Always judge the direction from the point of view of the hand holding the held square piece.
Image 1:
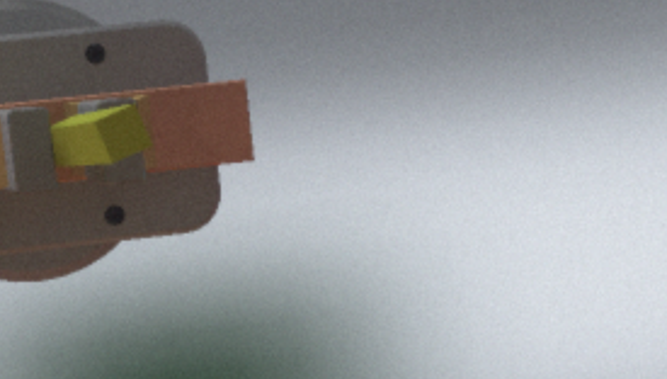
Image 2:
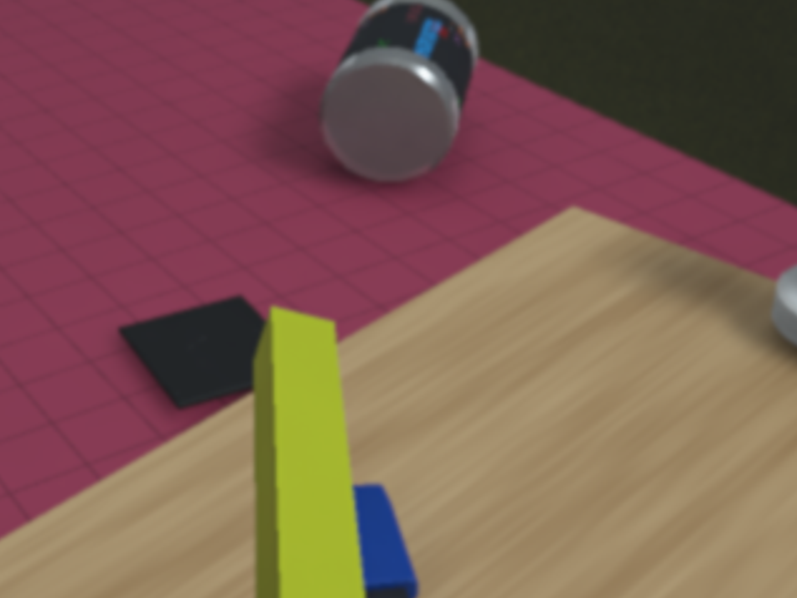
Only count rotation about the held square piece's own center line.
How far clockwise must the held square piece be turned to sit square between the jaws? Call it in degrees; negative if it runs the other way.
-17
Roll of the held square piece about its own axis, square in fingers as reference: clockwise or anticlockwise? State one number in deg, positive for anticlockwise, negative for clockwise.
-17
